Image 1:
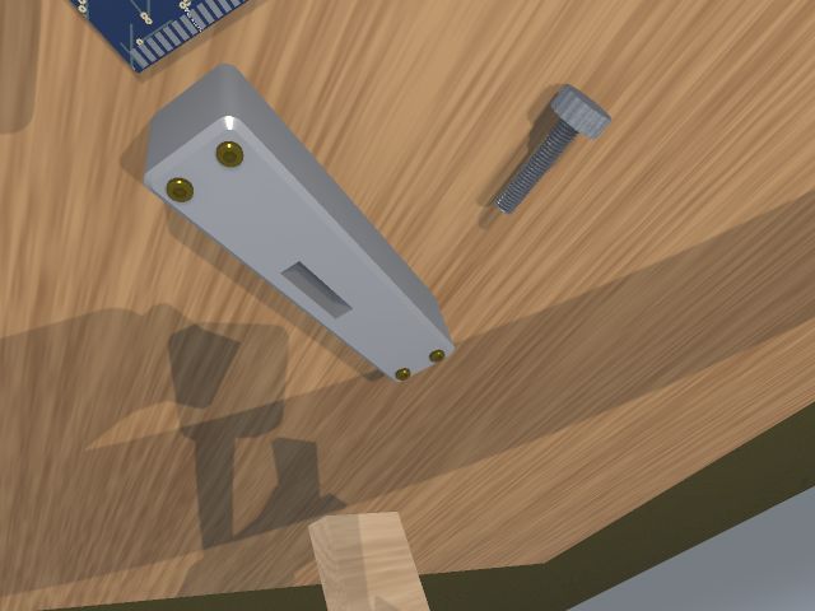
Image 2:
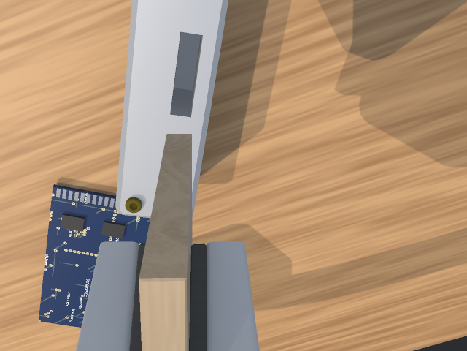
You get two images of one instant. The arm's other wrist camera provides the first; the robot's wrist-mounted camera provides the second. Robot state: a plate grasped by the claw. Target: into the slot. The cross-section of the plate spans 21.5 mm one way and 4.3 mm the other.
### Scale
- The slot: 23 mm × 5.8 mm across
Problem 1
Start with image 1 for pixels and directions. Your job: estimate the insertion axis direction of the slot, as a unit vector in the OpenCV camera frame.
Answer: [-0.24, -0.73, 0.64]
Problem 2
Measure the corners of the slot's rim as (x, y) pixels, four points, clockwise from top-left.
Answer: (279, 273), (299, 261), (353, 308), (335, 319)
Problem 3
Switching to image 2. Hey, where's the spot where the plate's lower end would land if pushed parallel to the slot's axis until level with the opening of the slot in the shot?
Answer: (189, 77)
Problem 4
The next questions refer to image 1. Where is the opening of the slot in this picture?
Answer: (318, 292)
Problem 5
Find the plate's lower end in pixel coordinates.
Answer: (356, 517)
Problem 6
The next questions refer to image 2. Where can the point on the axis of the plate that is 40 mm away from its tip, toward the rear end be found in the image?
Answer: (169, 323)
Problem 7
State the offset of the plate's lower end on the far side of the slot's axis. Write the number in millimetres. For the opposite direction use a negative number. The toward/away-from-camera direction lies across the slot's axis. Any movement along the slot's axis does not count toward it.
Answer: +0.2
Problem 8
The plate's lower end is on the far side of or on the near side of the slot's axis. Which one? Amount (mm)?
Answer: Far side, 0.2 mm
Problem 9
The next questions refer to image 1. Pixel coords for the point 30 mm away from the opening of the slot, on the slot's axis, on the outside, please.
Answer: (337, 391)
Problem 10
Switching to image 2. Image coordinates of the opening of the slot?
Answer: (185, 76)
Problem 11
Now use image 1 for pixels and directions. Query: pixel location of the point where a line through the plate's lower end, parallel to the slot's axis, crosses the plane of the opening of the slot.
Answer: (315, 293)
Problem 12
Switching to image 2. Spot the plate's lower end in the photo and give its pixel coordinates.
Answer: (179, 192)
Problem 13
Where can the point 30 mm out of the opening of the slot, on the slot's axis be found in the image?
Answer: (181, 125)
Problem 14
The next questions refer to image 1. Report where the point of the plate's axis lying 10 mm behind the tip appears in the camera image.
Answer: (372, 574)
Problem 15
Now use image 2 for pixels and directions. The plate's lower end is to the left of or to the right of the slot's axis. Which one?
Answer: Right
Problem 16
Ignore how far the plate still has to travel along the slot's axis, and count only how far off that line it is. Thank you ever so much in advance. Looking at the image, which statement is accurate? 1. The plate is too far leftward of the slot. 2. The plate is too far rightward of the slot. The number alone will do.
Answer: 2
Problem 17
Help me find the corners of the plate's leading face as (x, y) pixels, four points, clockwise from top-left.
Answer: (166, 133), (191, 133), (192, 247), (168, 247)
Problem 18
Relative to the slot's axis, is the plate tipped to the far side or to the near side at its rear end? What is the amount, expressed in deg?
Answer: Near side, 11 degrees
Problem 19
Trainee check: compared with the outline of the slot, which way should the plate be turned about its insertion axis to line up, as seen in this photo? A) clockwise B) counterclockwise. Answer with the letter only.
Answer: A
